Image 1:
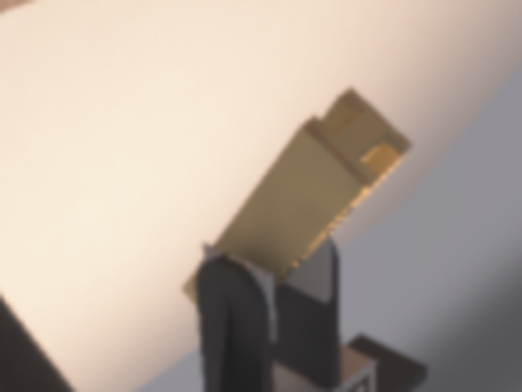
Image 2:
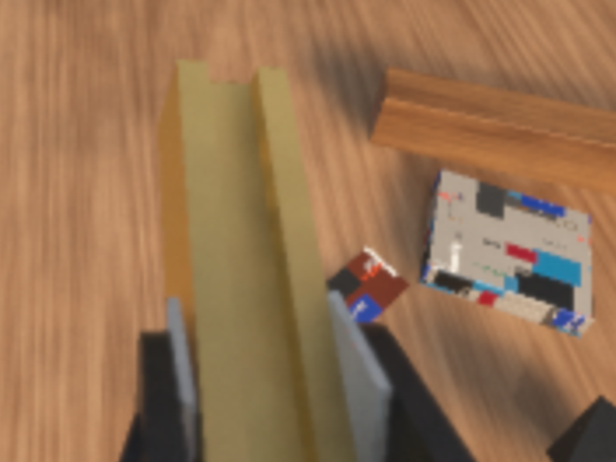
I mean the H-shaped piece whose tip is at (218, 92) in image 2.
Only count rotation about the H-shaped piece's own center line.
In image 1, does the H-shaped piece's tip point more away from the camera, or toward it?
Toward
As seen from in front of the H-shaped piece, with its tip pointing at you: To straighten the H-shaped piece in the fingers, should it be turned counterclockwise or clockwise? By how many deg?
7° clockwise
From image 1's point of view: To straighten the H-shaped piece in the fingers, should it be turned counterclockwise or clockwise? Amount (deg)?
7° clockwise
